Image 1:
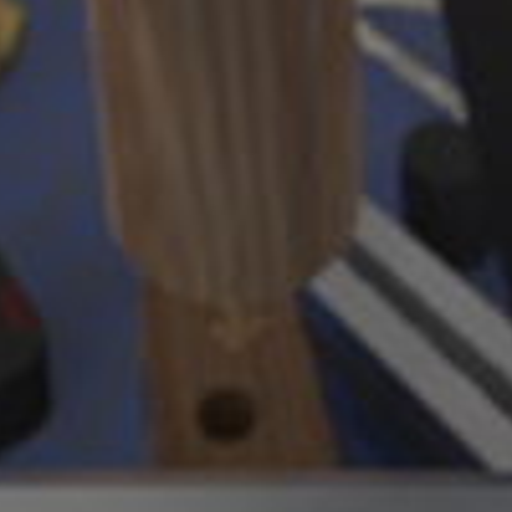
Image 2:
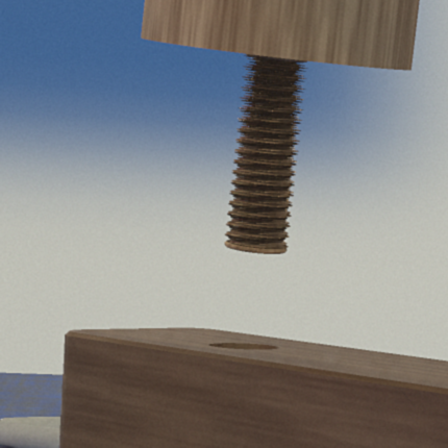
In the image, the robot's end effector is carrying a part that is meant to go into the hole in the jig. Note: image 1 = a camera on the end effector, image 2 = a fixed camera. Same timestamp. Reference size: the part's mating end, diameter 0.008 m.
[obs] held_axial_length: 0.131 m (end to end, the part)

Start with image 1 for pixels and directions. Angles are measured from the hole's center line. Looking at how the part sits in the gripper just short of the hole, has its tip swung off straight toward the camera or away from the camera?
Its tip has swung 7° away from the camera.
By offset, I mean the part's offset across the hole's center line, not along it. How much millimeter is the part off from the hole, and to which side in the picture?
3 mm to the right
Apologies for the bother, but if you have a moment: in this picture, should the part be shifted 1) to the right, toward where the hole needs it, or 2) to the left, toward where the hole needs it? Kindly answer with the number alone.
2
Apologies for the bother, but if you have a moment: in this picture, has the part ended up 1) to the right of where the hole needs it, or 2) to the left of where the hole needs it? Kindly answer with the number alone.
1
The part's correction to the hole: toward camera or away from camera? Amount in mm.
Toward camera, 3 mm.
